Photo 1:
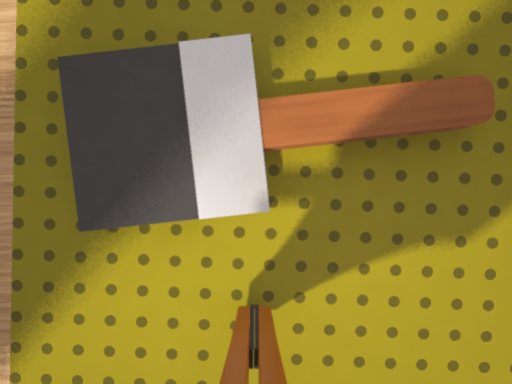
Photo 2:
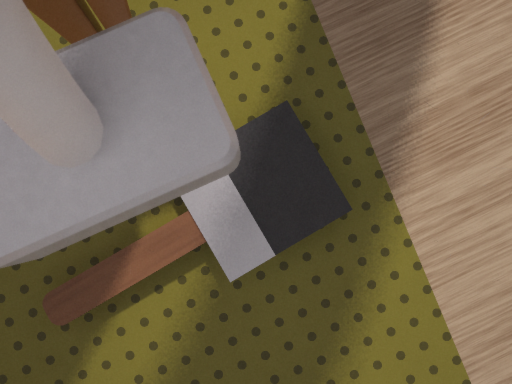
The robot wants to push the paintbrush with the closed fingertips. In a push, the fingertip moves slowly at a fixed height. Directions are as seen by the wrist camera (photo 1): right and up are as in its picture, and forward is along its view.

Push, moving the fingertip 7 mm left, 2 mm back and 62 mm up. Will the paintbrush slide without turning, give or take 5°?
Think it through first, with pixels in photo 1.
The push goes from [254, 313] to [236, 157].
In photo 1, it goes mostly up.
The center of mass is at [232, 129].
The push's line passes through the center of mass.
Pushing up, through the center of mass, slides it with almost no turn.
Answer: Yes

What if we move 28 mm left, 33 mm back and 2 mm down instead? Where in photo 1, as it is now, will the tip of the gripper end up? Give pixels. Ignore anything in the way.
[155, 367]
